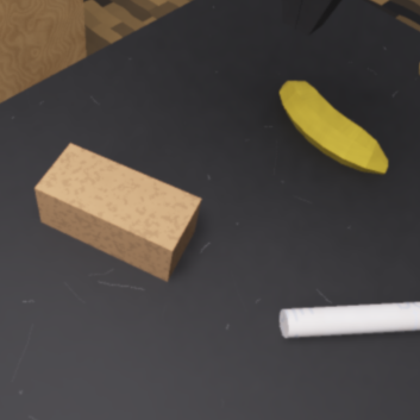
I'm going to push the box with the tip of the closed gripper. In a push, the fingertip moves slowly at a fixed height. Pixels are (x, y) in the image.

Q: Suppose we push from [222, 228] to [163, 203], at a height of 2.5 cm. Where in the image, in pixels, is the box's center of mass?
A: [117, 210]

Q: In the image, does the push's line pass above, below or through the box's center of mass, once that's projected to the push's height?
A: Above it

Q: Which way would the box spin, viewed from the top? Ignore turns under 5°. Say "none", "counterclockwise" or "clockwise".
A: counterclockwise
